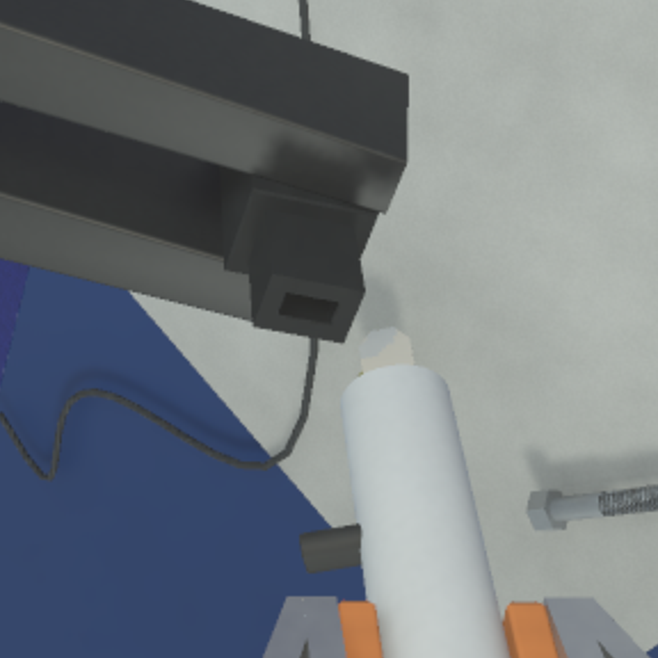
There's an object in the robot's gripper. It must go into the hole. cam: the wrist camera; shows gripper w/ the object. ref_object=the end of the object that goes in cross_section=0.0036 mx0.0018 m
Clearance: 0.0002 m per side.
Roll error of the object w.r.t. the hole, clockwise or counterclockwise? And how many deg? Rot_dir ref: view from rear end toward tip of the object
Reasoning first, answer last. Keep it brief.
Across its tip, its midline runs from (371, 335) to (394, 331)
Matched to the hole, that would run from (371, 331) to (393, 335)
So it's rolled about 28° counterclockwise
Answer: counterclockwise, 28°

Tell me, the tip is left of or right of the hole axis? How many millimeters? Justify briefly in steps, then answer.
Tip at (382, 333), hole at (308, 309)
Gap along the axis ≈ 1.6 mm
Pushed straight in, it lands at (380, 317)
Its miss has a component of 69.3 px right
Scale that way ≈ 13.91 px/mm
Offset = 69.3 / 13.91 = 5.0 mm
Answer: right, 5.0 mm

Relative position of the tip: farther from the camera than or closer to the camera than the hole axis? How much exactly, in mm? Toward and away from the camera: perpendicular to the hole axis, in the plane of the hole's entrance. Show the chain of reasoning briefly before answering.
Tip at (382, 333), hole at (308, 309)
Gap along the axis ≈ 1.6 mm
Pushed straight in, it lands at (380, 317)
Its miss has a component of 17.6 px farther from the camera
Scale that way ≈ 10.38 px/mm
Offset = 17.6 / 10.38 = 1.7 mm
Answer: farther, 1.7 mm

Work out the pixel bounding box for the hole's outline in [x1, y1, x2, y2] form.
[278, 293, 339, 325]

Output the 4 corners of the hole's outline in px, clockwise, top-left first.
(286, 293), (339, 303), (330, 325), (278, 315)

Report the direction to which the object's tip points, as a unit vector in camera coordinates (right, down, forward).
[0.00, -0.55, 0.84]

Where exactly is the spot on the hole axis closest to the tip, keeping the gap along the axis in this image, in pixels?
(310, 325)
